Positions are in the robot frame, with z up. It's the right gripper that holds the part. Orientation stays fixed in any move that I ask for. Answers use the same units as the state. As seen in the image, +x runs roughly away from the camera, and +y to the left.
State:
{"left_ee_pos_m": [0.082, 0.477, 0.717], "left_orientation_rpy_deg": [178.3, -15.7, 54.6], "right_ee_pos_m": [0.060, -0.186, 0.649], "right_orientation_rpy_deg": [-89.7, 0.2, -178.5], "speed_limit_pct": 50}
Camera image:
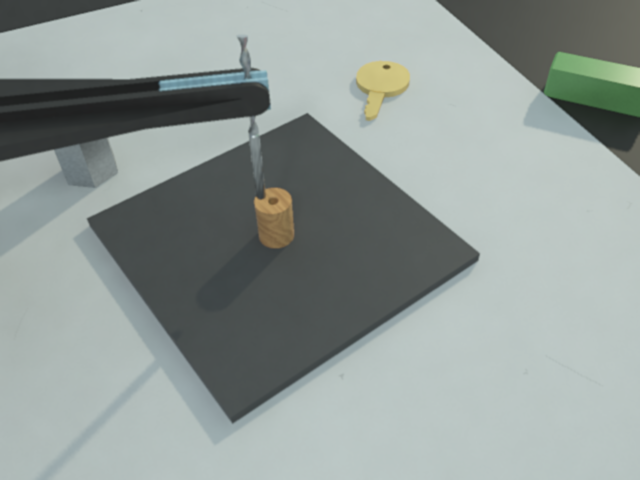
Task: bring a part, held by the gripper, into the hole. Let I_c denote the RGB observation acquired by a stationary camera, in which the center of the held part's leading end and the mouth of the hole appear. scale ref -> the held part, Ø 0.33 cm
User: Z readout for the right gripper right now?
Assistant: 0.649 m
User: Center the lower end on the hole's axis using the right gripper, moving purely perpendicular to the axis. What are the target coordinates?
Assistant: [0.064, -0.190, 0.649]
